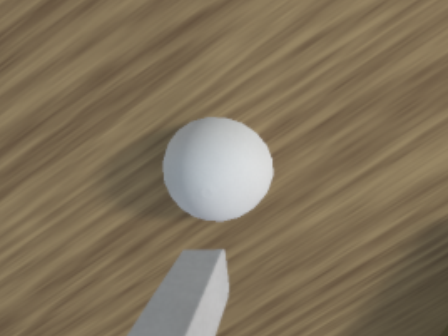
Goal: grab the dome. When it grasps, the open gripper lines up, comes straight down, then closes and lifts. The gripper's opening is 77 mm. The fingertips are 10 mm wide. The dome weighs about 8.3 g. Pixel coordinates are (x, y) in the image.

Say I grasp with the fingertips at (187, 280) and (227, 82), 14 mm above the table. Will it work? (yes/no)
no
